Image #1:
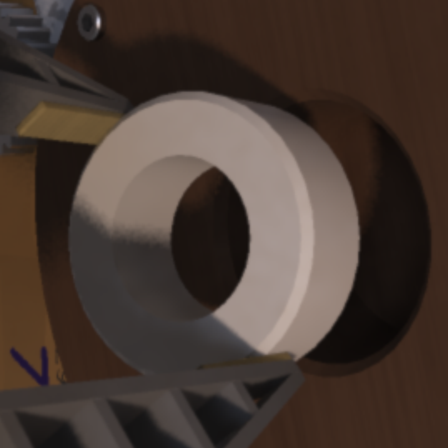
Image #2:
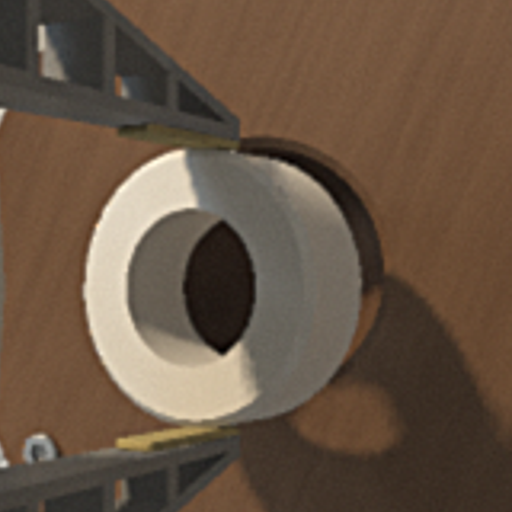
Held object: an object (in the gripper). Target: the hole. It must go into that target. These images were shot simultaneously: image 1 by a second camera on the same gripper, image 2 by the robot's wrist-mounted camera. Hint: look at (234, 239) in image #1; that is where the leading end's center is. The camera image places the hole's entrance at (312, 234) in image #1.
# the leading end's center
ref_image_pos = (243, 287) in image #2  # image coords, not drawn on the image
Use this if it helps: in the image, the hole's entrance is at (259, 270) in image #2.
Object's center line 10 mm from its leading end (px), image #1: (196, 238)
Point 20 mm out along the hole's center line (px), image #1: (218, 247)
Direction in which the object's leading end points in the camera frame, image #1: [0.52, 0.00, 0.85]
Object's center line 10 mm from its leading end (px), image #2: (206, 287)
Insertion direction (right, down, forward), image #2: [0.28, -0.06, 0.96]
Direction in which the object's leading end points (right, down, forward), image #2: [0.52, 0.00, 0.85]
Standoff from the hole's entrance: 14.3 mm
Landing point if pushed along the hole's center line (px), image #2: (269, 282)
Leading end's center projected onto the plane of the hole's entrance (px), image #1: (301, 229)
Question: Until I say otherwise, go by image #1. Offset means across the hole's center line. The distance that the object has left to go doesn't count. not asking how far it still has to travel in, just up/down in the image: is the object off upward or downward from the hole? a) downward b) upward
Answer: b
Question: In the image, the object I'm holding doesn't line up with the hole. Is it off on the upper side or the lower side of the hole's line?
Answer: upper
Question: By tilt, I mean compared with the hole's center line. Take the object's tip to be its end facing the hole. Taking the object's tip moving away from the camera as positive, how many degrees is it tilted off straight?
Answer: 15°
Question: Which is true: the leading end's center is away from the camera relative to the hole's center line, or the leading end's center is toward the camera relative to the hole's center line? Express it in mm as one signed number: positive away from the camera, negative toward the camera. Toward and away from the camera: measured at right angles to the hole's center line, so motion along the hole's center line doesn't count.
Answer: 2.3
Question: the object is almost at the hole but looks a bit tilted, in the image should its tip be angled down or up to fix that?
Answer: its tip should be angled up.
